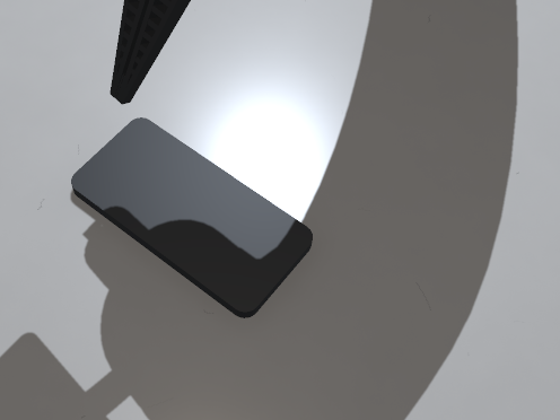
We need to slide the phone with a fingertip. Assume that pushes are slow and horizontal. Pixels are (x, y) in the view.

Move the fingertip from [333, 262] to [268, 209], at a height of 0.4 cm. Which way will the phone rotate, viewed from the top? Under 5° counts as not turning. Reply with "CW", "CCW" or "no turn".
CCW
